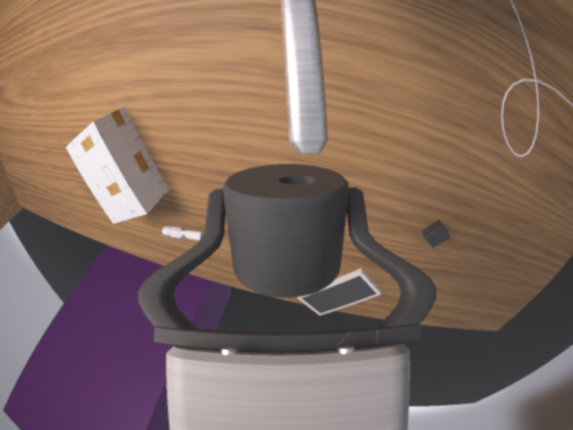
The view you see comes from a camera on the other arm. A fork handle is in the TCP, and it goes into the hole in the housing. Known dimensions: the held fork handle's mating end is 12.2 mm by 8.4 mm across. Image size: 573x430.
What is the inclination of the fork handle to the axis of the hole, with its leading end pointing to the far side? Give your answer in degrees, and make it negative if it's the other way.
-12
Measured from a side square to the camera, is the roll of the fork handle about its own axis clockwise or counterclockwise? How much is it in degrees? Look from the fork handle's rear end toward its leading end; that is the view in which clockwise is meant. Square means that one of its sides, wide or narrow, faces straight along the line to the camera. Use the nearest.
3° counterclockwise
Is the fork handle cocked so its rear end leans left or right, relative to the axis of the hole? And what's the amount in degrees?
3° left
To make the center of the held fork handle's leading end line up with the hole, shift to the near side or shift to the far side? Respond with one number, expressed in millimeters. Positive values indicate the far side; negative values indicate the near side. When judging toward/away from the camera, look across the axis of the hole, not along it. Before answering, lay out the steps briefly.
Leading end at (309, 153), hole at (297, 180)
Gap along the axis ≈ 11.0 mm
Pushed straight in, it lands at (308, 186)
Its miss has a component of 6.3 px to the near side
Scale that way ≈ 0.88 px/mm
Offset = 6.3 / 0.88 = 7.2 mm
Answer: 7.2
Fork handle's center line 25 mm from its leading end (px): (304, 77)
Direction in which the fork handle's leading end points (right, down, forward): [0.06, 0.97, 0.23]
